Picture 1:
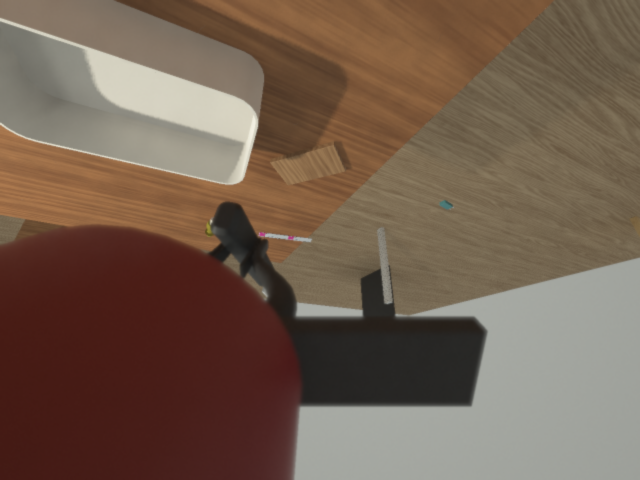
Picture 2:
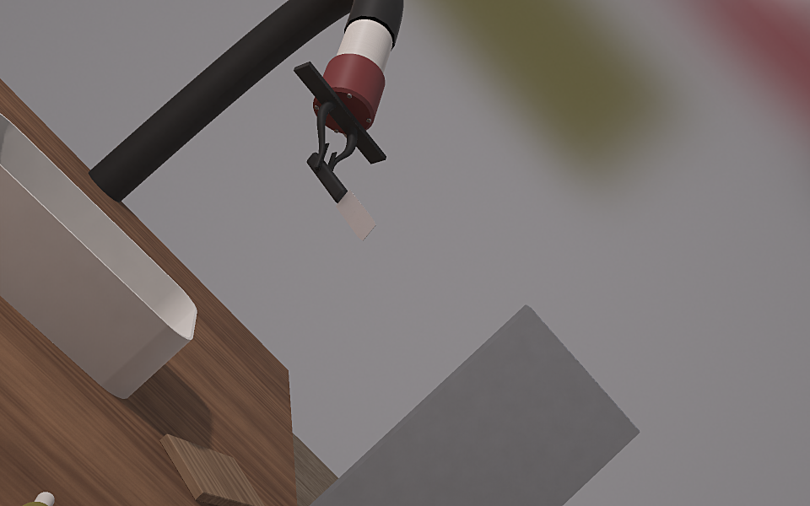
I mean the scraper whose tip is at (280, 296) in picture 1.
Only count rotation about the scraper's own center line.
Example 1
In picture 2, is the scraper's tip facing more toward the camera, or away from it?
toward
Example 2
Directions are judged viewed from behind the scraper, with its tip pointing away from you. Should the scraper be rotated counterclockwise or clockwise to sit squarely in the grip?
counterclockwise
